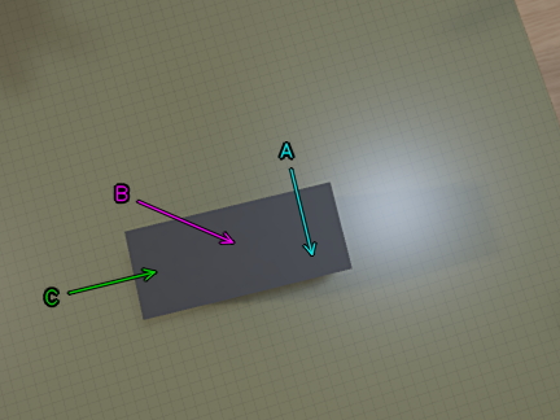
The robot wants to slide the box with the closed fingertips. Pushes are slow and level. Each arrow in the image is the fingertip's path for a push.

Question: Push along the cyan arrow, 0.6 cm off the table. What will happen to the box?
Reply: It slides, and turns clockwise by about 30° (seen from above).
